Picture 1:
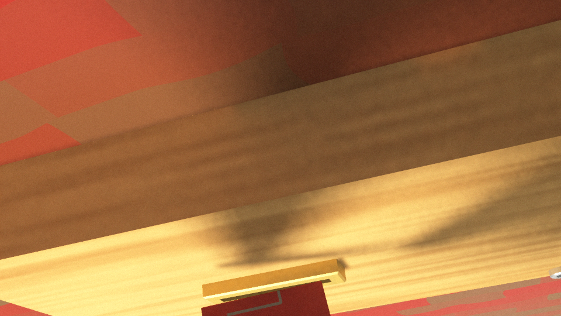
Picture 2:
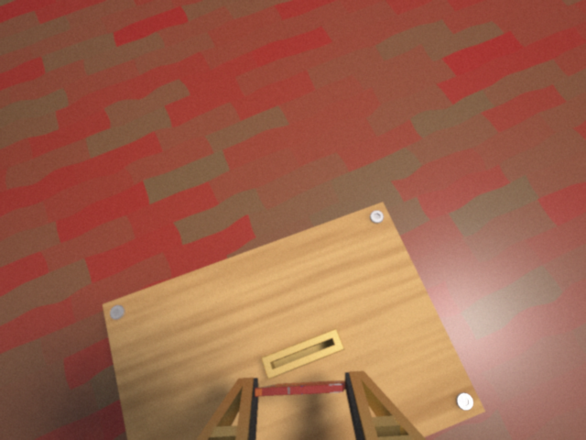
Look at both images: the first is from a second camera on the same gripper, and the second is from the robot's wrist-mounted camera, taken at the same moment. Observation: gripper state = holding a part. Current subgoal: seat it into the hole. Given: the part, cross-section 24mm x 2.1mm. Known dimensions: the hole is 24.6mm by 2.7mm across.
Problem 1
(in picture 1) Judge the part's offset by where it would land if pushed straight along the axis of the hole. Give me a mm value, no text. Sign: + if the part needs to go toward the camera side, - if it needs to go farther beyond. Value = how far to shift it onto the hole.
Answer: -10.6
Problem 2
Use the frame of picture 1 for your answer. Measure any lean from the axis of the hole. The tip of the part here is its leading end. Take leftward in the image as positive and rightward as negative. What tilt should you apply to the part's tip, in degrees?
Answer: -7°
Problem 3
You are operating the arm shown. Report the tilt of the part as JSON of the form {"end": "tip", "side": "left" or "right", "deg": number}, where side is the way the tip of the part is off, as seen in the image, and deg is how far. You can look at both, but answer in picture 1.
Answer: {"end": "tip", "side": "left", "deg": 7}
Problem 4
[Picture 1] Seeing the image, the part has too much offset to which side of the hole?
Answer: The left
